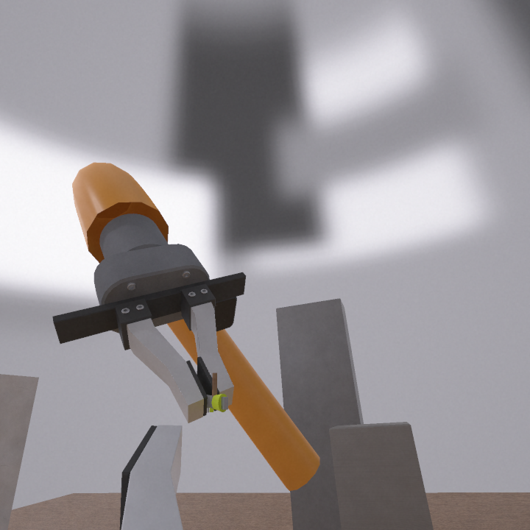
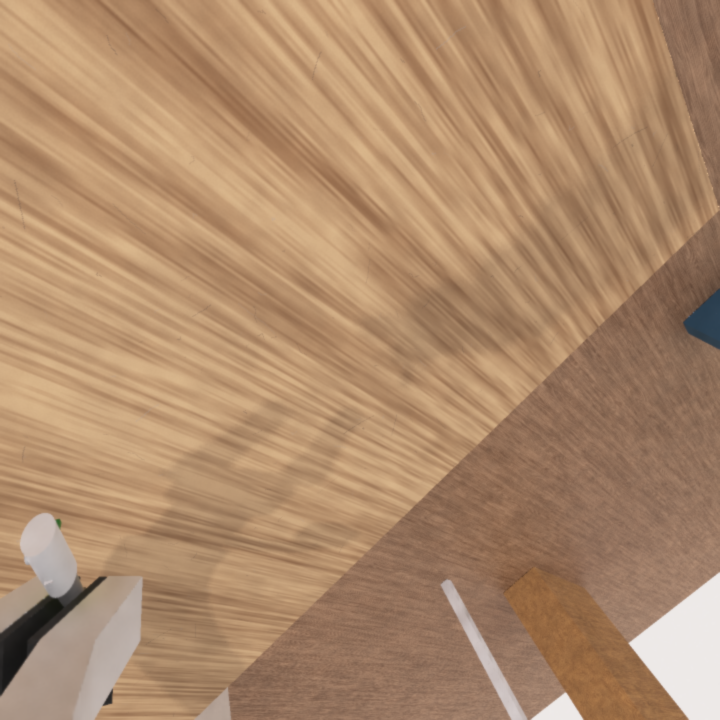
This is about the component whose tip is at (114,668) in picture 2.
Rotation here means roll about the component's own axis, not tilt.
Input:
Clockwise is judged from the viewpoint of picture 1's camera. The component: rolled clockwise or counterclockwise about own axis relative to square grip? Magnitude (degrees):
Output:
Clockwise, 19°
